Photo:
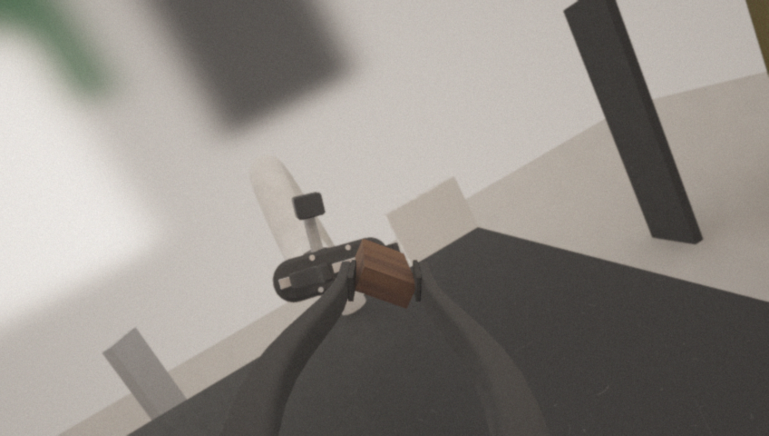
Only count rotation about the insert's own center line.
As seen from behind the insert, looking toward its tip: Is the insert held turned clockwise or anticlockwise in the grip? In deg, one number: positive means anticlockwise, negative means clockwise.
-22
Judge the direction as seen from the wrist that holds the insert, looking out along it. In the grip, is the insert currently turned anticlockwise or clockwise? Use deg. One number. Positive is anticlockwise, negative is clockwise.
-22
